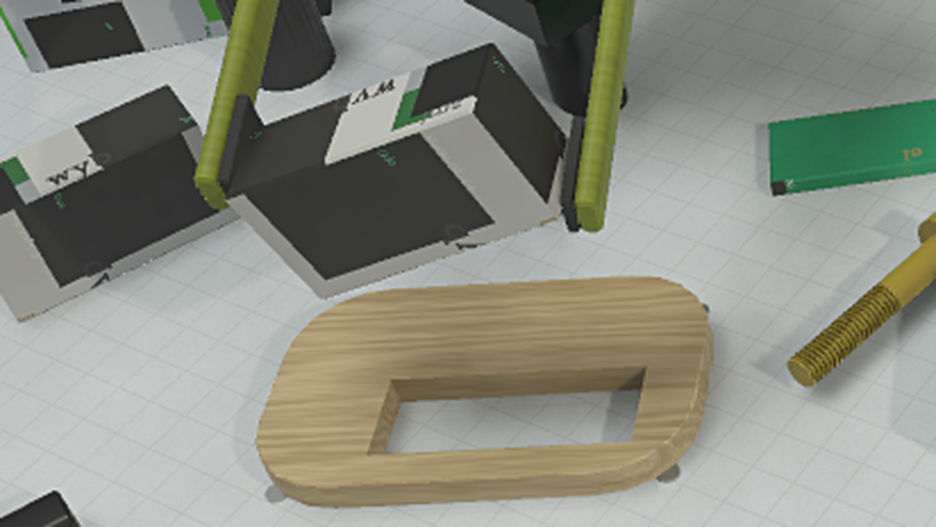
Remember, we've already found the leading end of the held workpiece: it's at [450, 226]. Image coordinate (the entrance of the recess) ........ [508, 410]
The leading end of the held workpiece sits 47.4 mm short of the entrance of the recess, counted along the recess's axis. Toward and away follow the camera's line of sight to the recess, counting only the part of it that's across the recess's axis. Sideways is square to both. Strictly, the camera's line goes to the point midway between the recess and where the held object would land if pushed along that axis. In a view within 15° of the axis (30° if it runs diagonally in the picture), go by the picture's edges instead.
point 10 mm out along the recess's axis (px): [495, 377]
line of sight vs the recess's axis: 46 degrees
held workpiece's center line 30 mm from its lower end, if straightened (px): [404, 109]
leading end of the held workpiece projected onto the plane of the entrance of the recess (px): [514, 388]
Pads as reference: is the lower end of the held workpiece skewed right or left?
right
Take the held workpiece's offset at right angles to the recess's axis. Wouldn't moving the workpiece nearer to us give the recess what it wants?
Yes
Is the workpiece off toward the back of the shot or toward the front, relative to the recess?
Toward the back
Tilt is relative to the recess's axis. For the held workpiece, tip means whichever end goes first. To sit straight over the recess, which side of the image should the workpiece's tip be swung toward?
Left
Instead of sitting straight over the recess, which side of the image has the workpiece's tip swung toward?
Right
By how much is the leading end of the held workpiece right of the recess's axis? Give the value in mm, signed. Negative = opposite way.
+2.7
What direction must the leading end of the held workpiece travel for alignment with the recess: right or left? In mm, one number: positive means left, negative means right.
+2.7
